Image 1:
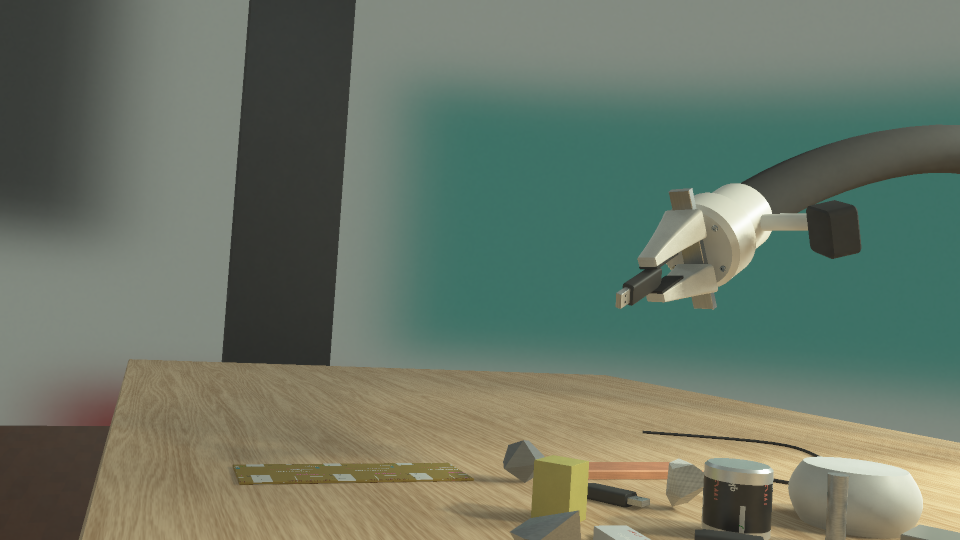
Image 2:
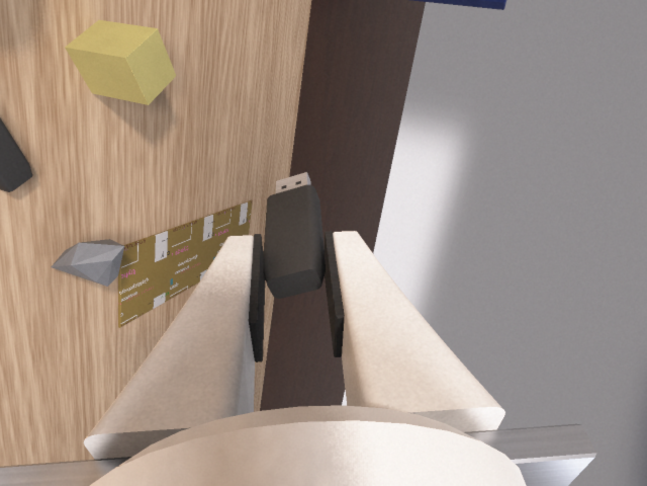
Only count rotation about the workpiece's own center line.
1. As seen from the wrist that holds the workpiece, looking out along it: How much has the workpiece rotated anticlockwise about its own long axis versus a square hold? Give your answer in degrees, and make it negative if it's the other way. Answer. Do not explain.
+18

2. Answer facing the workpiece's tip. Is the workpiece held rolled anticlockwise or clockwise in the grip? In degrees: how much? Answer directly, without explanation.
18° clockwise

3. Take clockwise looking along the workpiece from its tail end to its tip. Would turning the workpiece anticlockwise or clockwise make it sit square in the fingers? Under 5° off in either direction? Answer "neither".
clockwise

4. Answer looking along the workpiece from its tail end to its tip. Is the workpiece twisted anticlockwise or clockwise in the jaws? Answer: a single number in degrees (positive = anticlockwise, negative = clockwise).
+18
